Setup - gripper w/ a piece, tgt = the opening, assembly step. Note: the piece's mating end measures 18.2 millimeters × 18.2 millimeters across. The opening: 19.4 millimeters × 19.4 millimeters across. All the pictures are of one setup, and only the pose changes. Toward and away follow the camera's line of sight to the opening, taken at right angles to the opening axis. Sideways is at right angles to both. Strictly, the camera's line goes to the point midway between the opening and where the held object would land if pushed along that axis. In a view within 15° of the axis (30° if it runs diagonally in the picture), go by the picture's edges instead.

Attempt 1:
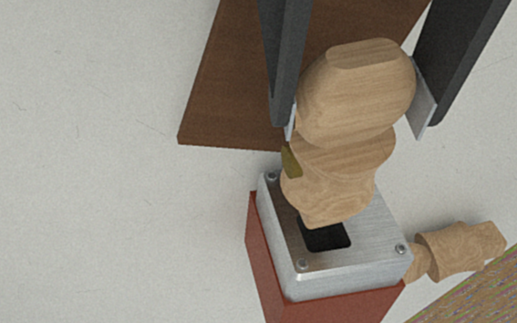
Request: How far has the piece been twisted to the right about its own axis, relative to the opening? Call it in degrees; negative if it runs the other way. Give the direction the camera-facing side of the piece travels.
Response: +4

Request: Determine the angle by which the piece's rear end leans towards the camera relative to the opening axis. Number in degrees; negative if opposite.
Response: +5

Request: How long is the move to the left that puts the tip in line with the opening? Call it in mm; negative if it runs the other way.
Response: -4.3

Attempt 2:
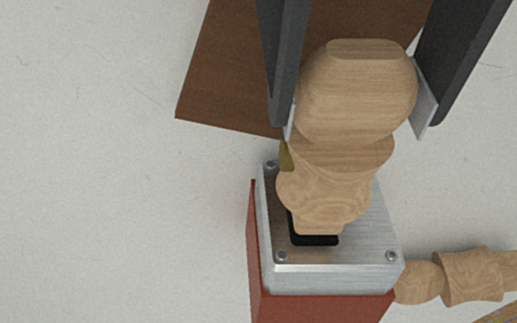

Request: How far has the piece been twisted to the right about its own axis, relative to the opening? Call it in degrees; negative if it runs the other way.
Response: 0

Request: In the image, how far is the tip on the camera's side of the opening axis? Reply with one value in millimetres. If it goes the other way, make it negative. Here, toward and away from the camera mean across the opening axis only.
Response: 0.0

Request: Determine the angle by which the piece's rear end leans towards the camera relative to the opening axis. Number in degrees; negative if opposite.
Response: 0

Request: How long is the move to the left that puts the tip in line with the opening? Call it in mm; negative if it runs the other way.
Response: 0.0
